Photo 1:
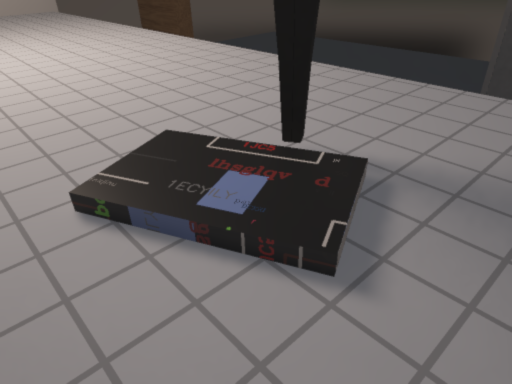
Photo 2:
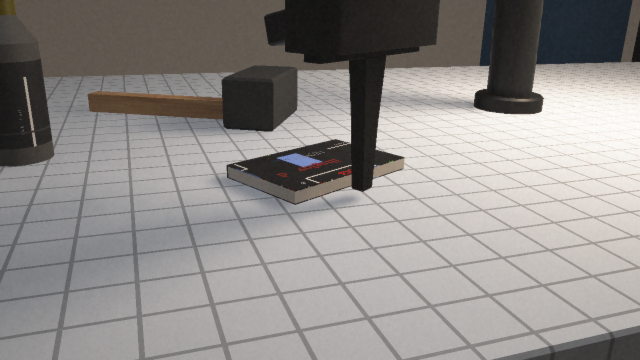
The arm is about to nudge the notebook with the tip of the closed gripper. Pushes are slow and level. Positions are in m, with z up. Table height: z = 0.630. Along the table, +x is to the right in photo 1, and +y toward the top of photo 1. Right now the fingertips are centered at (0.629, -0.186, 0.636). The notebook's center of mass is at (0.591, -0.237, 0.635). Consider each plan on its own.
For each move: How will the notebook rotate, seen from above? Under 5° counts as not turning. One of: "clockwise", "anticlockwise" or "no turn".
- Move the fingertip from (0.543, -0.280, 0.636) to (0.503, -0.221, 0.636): clockwise
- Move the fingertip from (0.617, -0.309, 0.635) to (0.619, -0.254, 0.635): anticlockwise
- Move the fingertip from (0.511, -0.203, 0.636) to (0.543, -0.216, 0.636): no turn
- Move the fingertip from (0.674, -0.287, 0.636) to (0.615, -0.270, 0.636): clockwise
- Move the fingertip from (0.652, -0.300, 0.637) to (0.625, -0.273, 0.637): no turn
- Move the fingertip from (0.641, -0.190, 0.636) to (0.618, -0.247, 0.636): clockwise
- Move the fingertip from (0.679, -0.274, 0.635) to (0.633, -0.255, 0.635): no turn
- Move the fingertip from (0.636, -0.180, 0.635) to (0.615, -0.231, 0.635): clockwise
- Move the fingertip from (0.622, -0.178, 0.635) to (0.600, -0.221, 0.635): no turn
